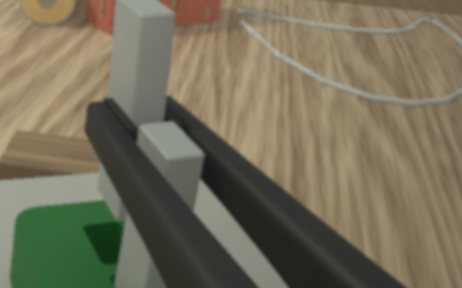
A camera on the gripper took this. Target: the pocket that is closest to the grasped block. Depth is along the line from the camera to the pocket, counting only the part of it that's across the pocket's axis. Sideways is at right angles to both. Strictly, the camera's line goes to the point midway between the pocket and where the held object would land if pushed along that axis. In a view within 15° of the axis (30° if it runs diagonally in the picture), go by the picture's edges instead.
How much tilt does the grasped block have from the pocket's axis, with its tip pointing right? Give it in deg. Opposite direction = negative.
0
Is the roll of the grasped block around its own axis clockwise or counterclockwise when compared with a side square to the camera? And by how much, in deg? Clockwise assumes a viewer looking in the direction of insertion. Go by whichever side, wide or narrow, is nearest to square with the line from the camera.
counterclockwise, 24°
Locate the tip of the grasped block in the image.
[122, 203]
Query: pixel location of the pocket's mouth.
[111, 242]
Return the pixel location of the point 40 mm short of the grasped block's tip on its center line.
[143, 28]
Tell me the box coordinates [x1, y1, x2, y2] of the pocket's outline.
[81, 220, 144, 265]
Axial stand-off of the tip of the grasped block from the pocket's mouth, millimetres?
10.2 mm
